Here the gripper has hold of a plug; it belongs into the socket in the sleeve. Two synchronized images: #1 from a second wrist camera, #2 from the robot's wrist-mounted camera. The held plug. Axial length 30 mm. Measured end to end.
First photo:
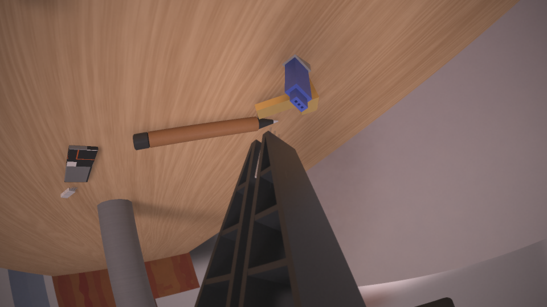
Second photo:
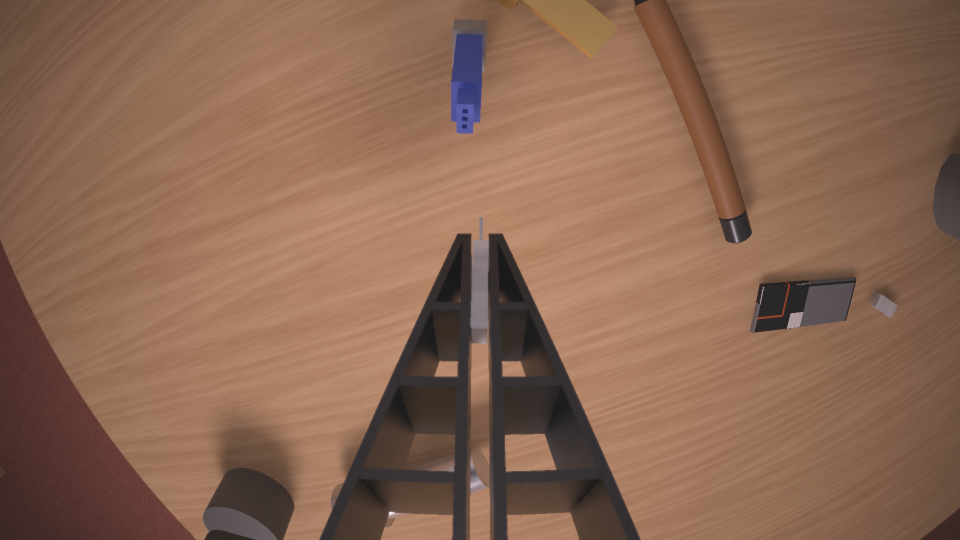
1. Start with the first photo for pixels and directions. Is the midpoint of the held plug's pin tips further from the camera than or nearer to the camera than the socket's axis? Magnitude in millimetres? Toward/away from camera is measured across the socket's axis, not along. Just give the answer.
Nearer, 6 mm
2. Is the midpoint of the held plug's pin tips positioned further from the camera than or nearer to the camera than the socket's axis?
Nearer
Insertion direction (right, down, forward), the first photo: [0.04, -0.72, 0.70]
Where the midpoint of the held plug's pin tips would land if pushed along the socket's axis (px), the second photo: [481, 153]
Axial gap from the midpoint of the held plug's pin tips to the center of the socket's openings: 28 mm
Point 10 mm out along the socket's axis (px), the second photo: [463, 140]
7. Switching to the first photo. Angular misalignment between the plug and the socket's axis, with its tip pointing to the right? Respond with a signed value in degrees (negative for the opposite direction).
+3.1
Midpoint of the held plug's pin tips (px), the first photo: [274, 131]
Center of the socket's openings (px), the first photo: [299, 104]
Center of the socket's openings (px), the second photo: [464, 119]
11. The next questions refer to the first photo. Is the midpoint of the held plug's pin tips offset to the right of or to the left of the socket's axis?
Left
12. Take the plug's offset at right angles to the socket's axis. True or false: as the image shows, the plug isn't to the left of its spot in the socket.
False
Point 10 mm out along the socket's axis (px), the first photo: [299, 115]
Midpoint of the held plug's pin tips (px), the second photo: [481, 224]
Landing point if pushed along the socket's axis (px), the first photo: [276, 95]
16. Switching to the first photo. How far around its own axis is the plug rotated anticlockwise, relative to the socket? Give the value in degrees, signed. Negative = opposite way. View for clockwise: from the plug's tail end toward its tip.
+2.4
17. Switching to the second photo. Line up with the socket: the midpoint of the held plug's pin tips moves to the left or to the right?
Left
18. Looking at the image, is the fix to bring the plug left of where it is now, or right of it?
The fix is to bring it left.
